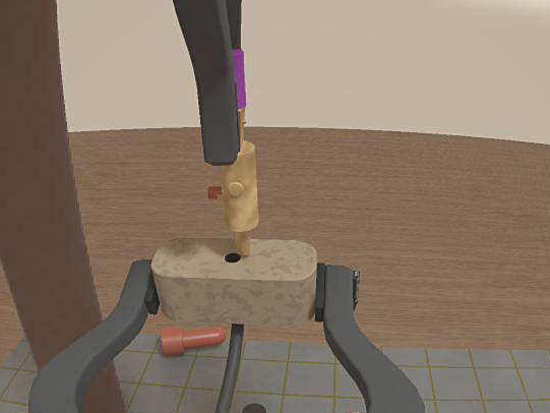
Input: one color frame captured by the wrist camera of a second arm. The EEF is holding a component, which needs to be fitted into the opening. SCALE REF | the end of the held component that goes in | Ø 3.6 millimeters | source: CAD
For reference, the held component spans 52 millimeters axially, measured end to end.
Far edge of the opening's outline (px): [232, 253]
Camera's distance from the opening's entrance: 13.8 cm
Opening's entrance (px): [232, 257]
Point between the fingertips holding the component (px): [226, 143]
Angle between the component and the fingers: 0 deg
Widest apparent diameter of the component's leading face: 14 px
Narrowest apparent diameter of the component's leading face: 8 px
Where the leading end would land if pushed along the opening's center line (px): [245, 257]
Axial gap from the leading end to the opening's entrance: 2.1 mm
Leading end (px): [244, 251]
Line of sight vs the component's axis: 53 deg
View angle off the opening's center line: 53 deg
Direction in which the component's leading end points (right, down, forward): [0.00, 0.77, 0.64]
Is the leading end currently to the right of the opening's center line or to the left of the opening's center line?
Right
